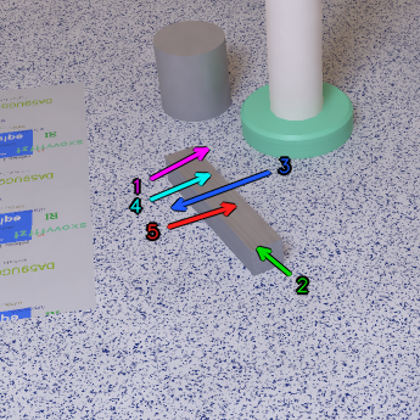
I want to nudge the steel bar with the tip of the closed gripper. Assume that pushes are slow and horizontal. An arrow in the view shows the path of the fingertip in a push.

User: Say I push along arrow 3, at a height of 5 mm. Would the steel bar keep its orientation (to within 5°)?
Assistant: No

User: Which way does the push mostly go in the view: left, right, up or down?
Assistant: left

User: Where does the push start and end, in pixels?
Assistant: From (268, 172) to (173, 207)
